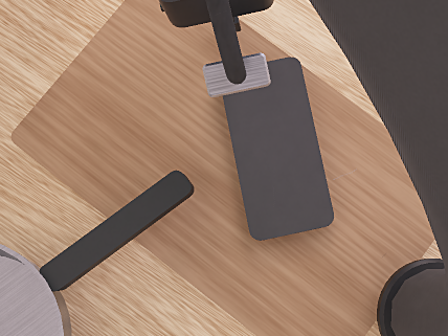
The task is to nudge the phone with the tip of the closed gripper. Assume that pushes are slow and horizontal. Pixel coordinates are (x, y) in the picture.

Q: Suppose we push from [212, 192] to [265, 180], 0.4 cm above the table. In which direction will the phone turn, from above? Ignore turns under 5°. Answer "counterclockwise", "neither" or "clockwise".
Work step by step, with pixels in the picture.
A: In the picture, it goes mostly right.
The center of mass is at [276, 147].
The push's line passes below the center of mass.
Pushing right, below the center of mass, turns it counterclockwise.
Answer: counterclockwise
